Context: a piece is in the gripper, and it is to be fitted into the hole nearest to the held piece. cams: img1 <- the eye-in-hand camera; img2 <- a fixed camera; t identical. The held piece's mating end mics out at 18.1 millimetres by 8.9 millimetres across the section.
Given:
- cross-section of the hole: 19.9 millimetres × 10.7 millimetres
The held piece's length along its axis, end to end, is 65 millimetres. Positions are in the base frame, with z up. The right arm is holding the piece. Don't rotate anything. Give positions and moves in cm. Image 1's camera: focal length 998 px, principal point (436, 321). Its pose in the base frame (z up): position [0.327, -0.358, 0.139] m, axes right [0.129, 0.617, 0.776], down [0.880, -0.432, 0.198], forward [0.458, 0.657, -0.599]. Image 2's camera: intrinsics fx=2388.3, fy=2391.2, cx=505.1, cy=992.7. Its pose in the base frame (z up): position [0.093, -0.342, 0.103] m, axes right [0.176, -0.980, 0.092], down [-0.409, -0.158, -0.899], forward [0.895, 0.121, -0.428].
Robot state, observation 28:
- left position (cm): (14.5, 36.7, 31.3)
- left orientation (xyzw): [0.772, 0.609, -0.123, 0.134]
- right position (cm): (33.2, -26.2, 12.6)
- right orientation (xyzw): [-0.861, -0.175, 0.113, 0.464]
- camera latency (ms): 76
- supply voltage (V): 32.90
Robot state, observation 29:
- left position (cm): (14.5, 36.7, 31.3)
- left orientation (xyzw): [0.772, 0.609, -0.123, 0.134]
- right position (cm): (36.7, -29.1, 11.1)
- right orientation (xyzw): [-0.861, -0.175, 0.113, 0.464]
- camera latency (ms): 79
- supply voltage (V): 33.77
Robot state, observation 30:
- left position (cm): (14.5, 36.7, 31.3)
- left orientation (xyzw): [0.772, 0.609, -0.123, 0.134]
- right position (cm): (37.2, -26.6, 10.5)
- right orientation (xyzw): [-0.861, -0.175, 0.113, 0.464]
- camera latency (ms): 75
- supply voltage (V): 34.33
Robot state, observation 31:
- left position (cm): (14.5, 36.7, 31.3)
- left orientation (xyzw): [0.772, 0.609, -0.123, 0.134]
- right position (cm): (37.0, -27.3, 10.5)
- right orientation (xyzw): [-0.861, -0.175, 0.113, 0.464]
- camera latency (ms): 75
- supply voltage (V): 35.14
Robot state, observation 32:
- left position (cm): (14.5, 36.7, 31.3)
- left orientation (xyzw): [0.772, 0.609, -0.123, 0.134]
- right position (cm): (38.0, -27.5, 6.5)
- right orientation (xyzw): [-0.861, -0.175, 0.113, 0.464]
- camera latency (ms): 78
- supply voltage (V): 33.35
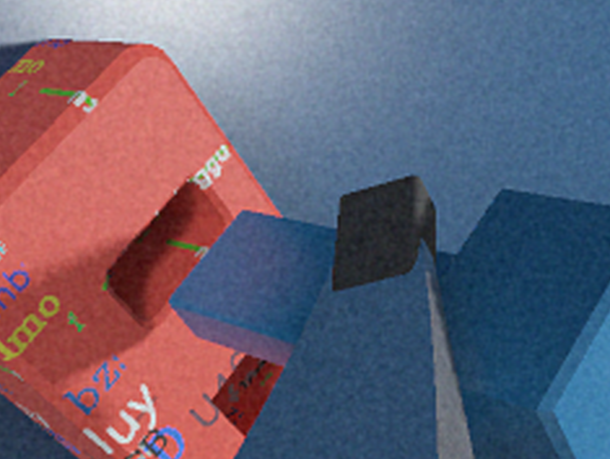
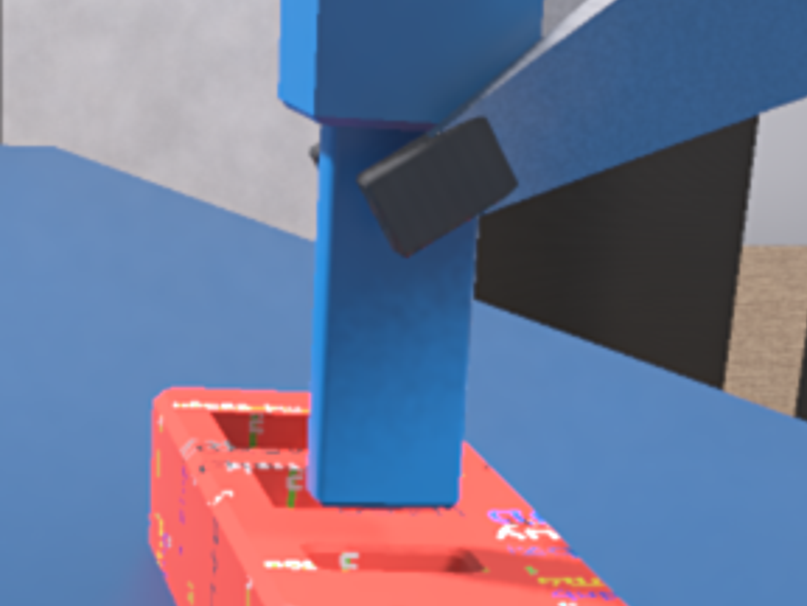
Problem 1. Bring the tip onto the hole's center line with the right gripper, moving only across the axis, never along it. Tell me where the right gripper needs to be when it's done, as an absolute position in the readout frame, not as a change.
(37.7, -27.7, 6.5)

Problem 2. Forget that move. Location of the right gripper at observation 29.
(36.7, -29.1, 11.1)
